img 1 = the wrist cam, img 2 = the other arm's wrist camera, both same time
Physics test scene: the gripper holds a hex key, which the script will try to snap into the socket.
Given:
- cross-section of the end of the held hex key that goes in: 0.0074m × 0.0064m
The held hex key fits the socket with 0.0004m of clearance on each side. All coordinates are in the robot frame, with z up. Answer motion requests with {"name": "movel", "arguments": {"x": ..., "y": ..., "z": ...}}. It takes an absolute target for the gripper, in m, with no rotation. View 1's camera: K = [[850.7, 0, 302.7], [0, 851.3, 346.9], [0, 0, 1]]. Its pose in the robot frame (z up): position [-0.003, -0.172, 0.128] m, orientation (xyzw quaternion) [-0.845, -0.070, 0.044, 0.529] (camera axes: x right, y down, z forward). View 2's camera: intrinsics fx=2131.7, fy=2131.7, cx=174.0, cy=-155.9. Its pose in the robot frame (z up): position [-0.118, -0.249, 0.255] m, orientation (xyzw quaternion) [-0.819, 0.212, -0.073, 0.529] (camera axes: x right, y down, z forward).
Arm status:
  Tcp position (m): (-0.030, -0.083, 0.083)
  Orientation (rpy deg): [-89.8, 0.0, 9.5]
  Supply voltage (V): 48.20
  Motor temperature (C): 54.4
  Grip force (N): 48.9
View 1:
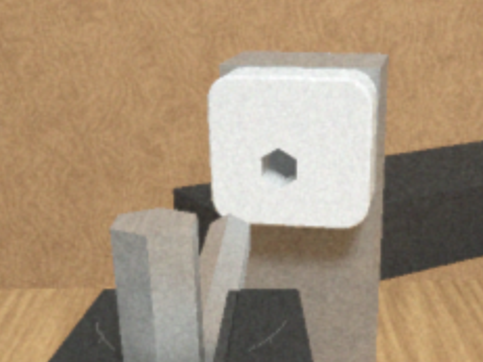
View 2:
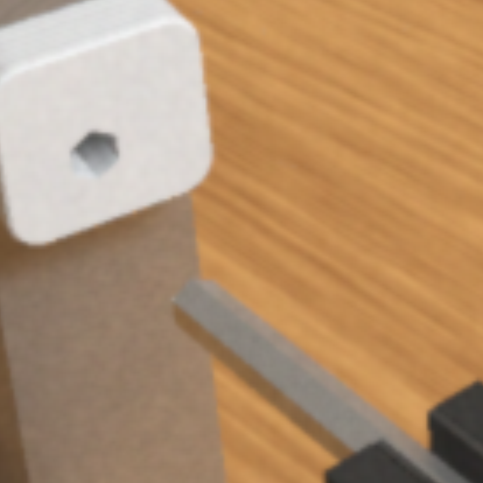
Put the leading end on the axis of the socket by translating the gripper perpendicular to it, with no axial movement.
{"name": "movel", "arguments": {"x": -0.029, "y": -0.083, "z": 0.085}}

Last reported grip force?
48.9 N
